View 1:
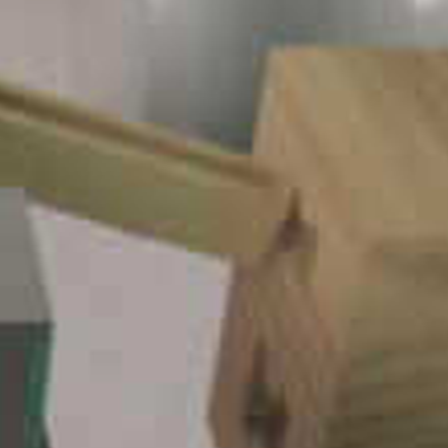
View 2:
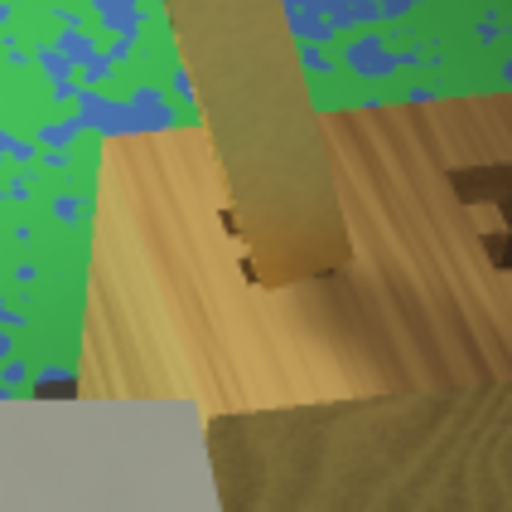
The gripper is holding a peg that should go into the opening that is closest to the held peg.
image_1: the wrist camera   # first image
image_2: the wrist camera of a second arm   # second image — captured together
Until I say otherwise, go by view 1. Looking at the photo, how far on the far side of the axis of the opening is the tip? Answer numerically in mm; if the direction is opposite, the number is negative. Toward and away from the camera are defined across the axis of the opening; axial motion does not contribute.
2.9

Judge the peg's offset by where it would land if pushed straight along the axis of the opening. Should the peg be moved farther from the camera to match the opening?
No

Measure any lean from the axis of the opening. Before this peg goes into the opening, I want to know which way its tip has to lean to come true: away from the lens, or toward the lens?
Toward the lens

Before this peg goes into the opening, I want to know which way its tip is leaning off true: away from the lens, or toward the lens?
Away from the lens
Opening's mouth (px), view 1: (299, 240)
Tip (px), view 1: (262, 216)
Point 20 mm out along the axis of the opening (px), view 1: (116, 237)
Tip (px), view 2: (295, 245)
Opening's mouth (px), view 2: (283, 241)
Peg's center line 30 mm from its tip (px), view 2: (224, 11)
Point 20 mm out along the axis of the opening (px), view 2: (311, 78)
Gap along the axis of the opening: 3.2 mm
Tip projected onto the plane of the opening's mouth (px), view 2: (291, 270)
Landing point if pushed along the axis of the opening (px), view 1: (290, 216)
